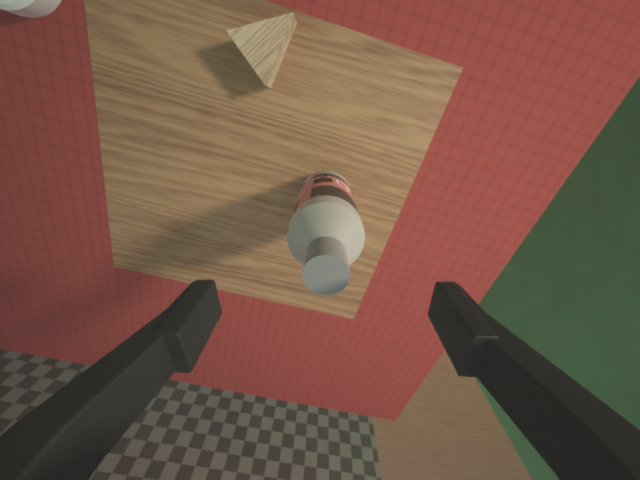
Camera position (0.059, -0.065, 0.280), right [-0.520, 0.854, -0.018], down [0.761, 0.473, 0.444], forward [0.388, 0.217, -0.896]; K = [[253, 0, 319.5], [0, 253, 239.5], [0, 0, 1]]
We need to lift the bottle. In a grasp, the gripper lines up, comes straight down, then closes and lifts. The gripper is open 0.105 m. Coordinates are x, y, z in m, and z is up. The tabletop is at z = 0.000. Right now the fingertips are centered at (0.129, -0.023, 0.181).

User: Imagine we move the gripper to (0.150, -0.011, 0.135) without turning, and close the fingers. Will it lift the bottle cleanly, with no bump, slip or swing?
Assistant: No

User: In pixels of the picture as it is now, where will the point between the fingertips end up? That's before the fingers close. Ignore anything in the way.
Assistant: (322, 283)

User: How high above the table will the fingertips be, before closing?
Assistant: 0.135 m
